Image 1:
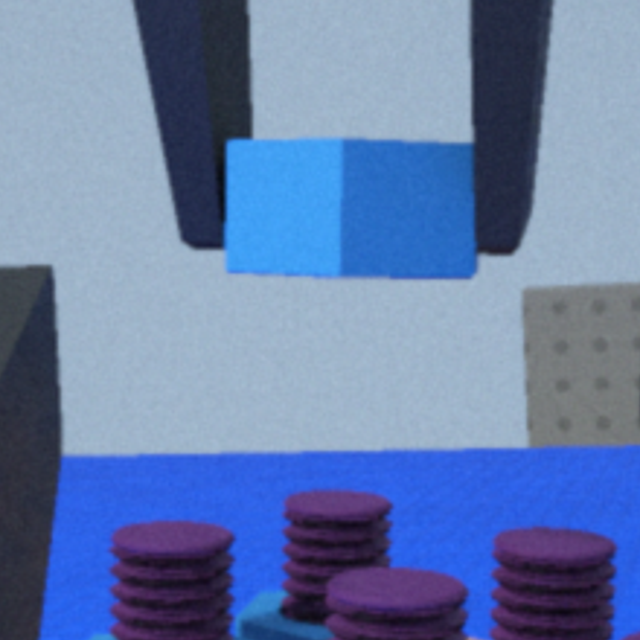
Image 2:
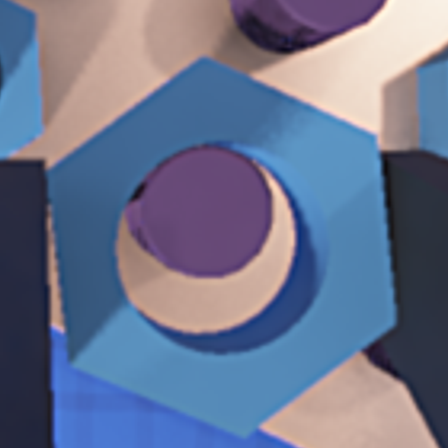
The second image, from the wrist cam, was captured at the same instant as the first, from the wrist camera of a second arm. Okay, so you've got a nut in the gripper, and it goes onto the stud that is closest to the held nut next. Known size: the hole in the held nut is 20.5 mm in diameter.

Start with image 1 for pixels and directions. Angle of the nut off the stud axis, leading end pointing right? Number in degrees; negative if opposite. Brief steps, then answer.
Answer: Leading end at (356, 273)
10 mm back along its center line: (357, 198)
If it were straight, that would be at (357, 198)
The difference has a component of 0.0 px right
At about 7.49 px/mm, that's 0.0 / 7.49 = 0.0 mm
Its tail end leans asin(0.0 / 10) = 0° that way
=> 0
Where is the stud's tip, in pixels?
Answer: (397, 582)
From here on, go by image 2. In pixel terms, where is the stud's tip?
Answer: (208, 212)
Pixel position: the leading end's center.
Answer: (201, 238)
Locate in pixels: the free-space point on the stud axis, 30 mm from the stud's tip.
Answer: (241, 220)
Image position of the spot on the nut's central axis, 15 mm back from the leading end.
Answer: (221, 247)
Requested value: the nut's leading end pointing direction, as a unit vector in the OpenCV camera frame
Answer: [-0.10, -0.05, 0.99]
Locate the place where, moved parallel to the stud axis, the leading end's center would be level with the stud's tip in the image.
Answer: (163, 222)
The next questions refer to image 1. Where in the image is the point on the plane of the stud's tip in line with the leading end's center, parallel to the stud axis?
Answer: (349, 581)
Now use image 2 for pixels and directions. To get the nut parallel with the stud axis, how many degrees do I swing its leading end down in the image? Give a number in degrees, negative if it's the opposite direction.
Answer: 0
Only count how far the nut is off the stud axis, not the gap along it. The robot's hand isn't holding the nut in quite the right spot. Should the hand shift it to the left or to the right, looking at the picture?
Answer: It should shift it to the right.
